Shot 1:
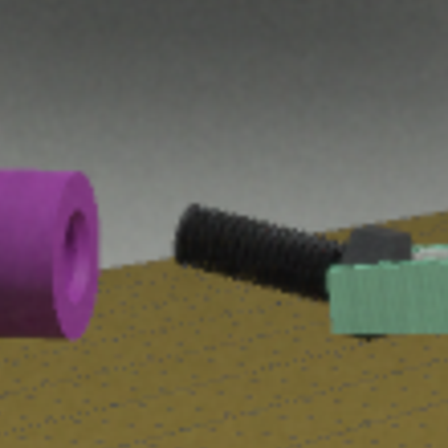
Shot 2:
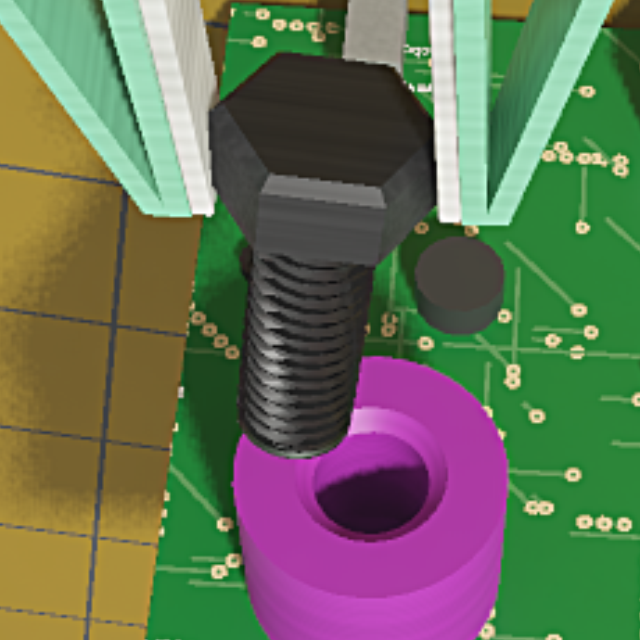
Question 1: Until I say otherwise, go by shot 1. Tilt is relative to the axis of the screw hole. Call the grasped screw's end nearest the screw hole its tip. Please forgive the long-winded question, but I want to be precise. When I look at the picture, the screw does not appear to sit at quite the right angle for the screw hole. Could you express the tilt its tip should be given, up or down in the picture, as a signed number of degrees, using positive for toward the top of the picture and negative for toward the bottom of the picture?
-12°

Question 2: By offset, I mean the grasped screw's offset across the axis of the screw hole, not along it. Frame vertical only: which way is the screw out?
Toward the top

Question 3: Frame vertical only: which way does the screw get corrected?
Toward the bottom

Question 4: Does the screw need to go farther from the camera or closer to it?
Closer to the camera, by 5 mm.

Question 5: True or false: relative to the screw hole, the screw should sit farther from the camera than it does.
False

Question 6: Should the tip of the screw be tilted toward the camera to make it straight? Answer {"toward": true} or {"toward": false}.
{"toward": true}

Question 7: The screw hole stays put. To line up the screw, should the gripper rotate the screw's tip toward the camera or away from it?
Rotate the tip 5° toward the camera.

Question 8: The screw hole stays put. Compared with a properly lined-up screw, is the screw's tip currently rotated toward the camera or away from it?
The tip is rotated 5° away from the camera.
